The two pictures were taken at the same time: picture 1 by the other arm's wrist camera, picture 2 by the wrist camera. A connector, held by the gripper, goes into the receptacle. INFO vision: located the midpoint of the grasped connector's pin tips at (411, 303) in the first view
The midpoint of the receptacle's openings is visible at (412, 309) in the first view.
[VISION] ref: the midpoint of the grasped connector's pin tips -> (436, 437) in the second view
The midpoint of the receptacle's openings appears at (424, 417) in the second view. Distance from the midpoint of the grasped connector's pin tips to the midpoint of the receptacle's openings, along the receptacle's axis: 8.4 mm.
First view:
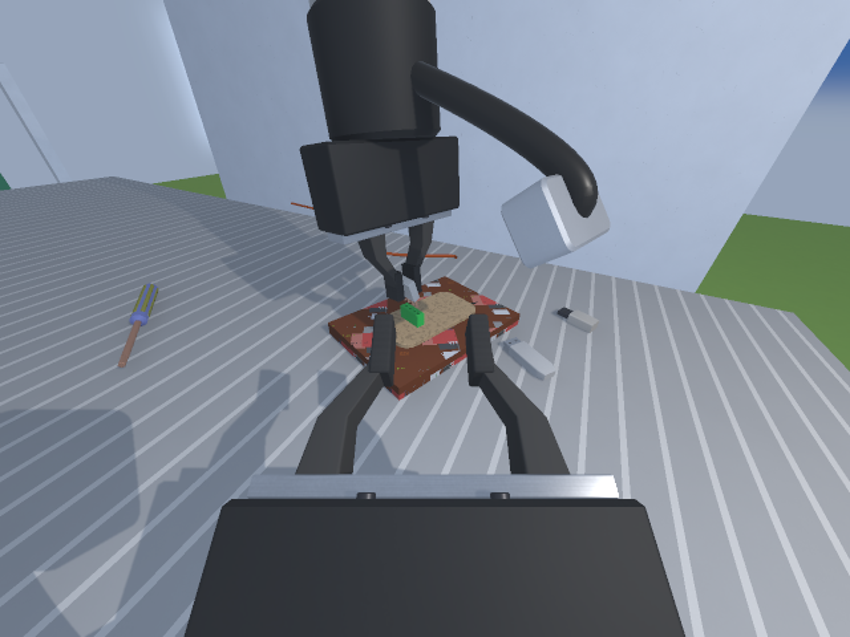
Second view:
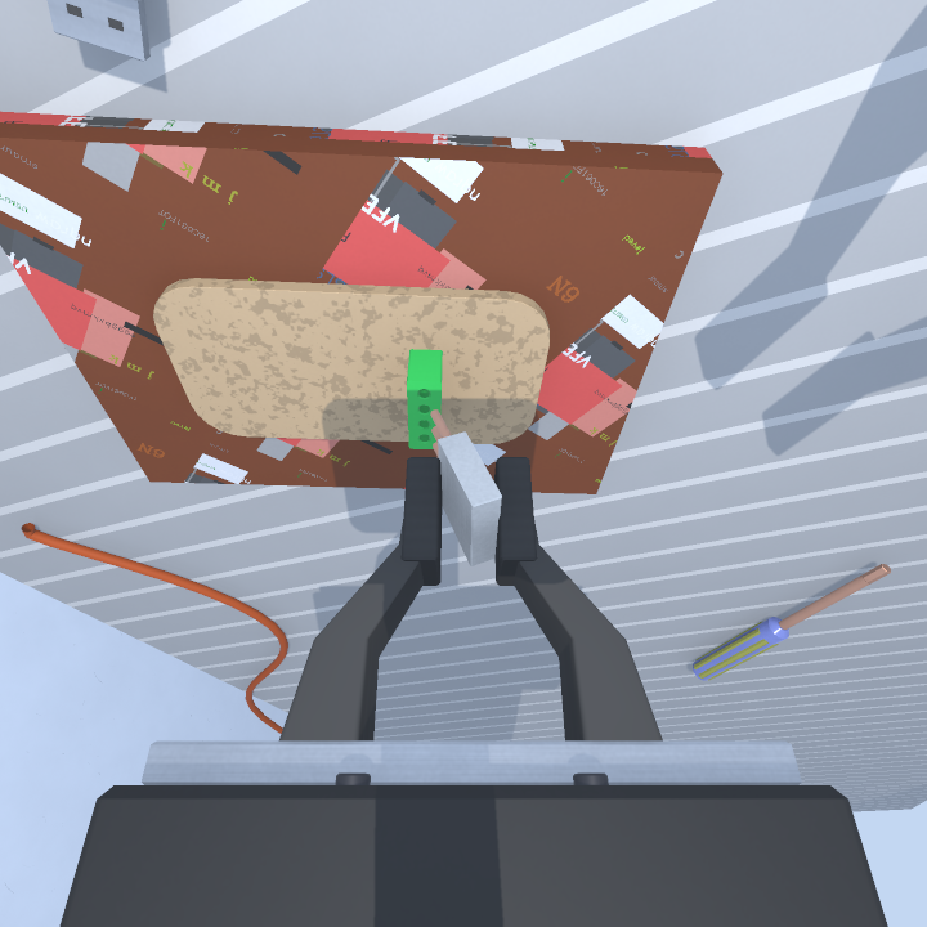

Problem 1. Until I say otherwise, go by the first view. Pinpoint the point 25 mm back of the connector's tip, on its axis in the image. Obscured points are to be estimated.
(403, 281)
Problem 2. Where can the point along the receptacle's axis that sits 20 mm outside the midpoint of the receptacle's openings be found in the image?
(412, 288)
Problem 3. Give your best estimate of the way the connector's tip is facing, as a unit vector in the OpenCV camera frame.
[0.21, 0.61, 0.76]
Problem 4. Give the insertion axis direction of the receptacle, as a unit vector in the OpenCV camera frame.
[-0.03, 0.82, 0.57]
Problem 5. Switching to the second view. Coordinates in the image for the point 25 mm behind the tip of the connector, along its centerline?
(478, 519)
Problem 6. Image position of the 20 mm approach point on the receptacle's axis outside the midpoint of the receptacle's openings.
(420, 482)
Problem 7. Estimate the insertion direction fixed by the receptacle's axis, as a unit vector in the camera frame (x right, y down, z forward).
[0.00, -0.77, 0.64]
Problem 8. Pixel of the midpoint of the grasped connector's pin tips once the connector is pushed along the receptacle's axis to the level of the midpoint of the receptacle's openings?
(436, 411)
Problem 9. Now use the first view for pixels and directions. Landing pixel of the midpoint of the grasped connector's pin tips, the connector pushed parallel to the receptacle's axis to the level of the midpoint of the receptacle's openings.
(411, 311)
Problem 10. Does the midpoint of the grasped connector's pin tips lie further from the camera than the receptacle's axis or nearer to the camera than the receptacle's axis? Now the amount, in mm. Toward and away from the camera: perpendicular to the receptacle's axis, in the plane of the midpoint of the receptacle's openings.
Nearer, 3.6 mm
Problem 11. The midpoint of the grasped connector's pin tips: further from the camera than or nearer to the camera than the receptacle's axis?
Nearer
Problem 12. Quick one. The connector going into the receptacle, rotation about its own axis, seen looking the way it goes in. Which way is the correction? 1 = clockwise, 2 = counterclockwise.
1
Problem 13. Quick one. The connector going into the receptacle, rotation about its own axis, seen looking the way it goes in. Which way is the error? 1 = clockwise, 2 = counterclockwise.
2
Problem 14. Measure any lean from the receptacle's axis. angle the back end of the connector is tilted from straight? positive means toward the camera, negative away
+16.1°
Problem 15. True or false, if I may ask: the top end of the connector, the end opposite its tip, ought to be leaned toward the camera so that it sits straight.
False
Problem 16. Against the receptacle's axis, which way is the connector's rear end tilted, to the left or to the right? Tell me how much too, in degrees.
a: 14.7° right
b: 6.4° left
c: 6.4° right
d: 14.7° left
d
